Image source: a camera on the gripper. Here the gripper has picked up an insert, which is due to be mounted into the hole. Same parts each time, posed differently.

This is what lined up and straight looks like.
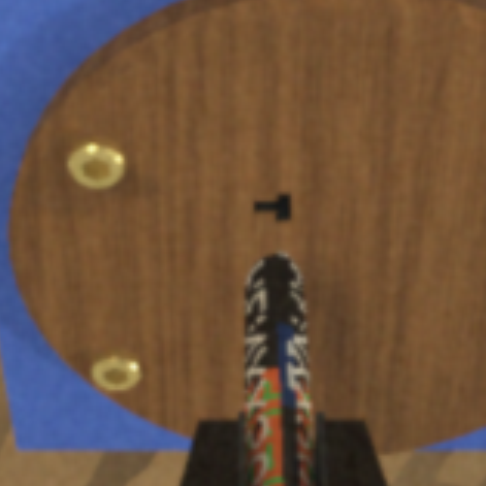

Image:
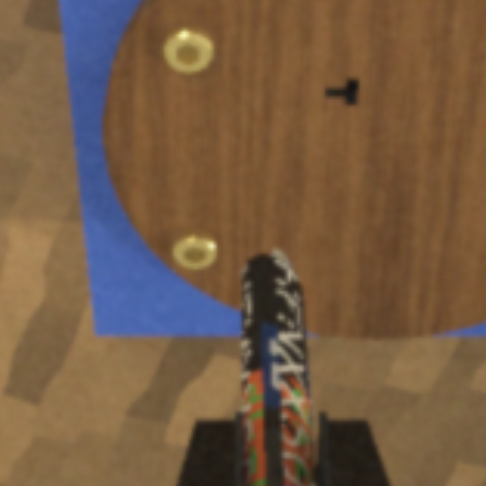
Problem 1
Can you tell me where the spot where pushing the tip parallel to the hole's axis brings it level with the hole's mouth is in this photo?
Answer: (267,102)
